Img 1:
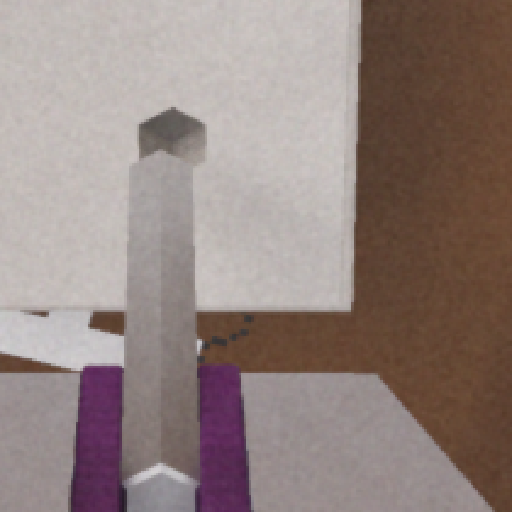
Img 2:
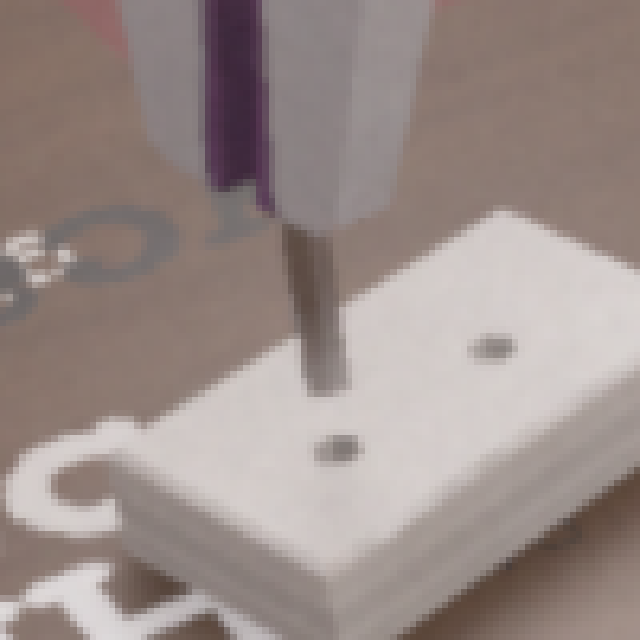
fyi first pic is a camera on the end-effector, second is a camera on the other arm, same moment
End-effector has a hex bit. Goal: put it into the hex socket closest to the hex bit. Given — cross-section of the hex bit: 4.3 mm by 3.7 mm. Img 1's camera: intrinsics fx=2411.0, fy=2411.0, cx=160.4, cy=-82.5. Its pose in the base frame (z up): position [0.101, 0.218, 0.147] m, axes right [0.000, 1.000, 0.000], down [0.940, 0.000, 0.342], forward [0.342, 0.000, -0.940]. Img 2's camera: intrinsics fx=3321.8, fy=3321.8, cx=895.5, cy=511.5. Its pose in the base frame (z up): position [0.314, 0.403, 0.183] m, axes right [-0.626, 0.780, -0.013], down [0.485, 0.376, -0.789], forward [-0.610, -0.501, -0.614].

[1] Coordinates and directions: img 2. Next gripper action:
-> Shift the hex bit 0.8 mm nearer to the camera. Then slide it straight in.
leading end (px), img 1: [160, 180]
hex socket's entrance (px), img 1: [172, 142]
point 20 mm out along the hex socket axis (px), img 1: [174, 300]
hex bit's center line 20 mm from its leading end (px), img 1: [160, 351]
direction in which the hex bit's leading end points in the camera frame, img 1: [0.00, -0.34, 0.94]
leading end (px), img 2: [327, 386]
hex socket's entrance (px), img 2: [337, 449]
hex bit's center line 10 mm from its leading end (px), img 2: [312, 289]
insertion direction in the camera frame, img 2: [0.01, 0.79, 0.61]
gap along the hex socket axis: 6.2 mm
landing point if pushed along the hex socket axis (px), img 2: [335, 444]
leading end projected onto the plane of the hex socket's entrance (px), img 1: [160, 136]
